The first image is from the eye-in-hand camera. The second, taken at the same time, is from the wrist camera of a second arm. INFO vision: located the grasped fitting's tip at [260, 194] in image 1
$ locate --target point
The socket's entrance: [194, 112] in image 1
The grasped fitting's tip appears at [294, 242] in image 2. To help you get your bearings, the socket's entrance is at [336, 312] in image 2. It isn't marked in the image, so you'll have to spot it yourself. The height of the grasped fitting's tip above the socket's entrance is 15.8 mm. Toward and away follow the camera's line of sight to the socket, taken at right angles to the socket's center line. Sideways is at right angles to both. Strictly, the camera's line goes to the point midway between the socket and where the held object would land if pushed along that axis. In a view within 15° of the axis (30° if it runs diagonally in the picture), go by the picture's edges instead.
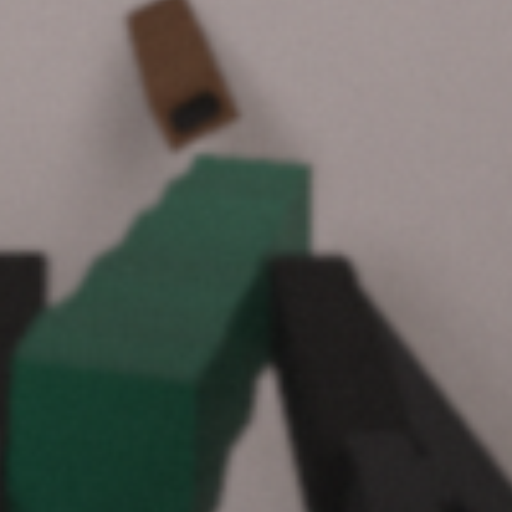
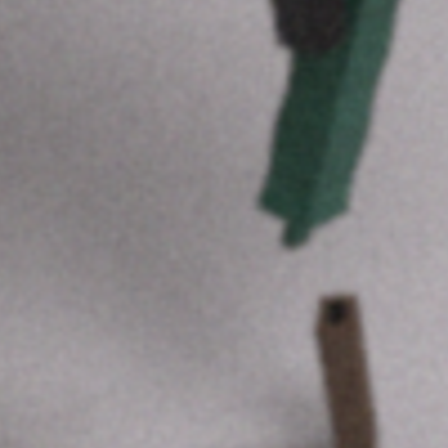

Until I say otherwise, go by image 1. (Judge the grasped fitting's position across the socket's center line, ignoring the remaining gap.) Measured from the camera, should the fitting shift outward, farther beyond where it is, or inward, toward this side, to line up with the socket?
Inward

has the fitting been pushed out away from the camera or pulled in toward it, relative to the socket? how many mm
pushed out away from the camera, 3.3 mm

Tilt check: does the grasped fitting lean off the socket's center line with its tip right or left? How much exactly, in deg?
right, 13 degrees

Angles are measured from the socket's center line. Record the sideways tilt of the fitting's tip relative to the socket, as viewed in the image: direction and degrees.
Right, 13°

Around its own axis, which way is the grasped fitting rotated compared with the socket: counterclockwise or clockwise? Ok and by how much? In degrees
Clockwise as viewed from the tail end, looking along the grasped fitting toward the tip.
clockwise, 28 degrees

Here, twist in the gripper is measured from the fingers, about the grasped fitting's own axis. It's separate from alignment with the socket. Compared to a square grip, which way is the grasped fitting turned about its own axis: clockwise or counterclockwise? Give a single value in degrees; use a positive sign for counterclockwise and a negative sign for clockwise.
-1

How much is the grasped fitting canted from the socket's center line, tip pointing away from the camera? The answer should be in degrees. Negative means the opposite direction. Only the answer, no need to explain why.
18
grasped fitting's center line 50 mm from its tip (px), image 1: [145, 378]
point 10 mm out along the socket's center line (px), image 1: [208, 150]
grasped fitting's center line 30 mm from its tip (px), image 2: [342, 44]
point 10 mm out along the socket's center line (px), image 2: [327, 260]
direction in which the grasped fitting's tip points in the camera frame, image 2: [-0.26, 0.80, 0.54]
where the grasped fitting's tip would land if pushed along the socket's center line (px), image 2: [310, 326]
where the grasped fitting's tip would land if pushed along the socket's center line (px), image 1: [233, 129]

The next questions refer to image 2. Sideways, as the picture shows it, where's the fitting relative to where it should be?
Too far left

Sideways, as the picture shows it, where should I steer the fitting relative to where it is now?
Further right
